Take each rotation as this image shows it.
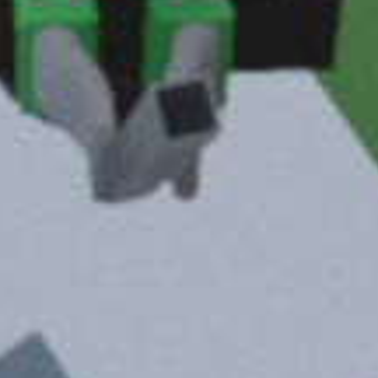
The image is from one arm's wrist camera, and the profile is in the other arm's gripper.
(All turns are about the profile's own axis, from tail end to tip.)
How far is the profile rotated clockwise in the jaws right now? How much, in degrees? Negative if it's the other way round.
-12
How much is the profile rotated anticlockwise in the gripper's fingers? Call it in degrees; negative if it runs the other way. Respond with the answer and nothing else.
12
